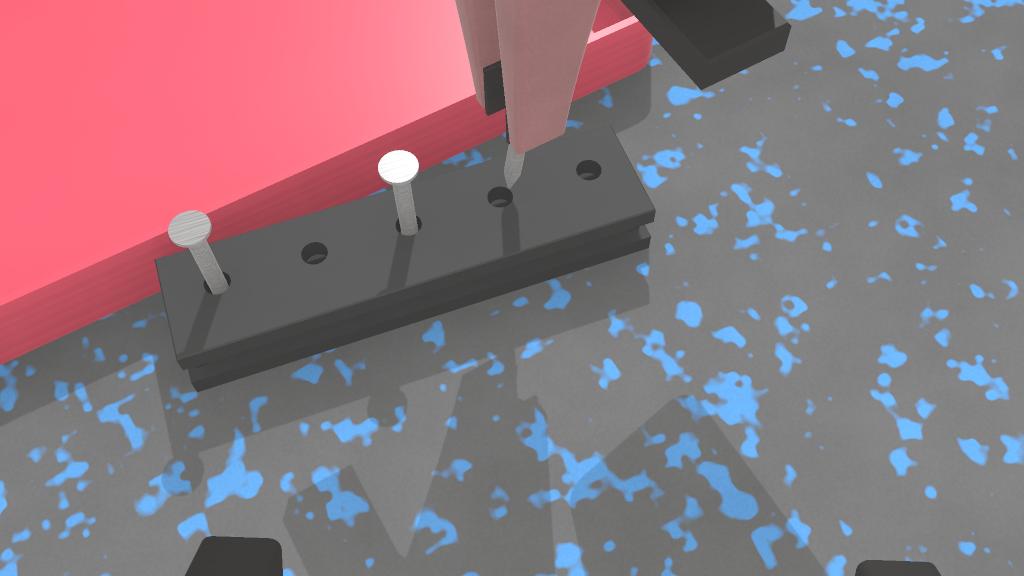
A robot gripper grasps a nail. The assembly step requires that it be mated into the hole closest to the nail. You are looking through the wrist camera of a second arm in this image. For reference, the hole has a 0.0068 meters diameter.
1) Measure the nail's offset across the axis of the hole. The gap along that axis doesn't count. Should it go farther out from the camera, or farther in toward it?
Farther in toward the camera, 2 mm.

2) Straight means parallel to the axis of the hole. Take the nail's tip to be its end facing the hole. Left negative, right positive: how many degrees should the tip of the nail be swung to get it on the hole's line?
8°

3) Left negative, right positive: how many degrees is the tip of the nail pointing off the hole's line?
-8°

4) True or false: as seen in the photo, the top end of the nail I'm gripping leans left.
False

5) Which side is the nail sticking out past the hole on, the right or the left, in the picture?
right

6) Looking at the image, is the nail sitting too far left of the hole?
No
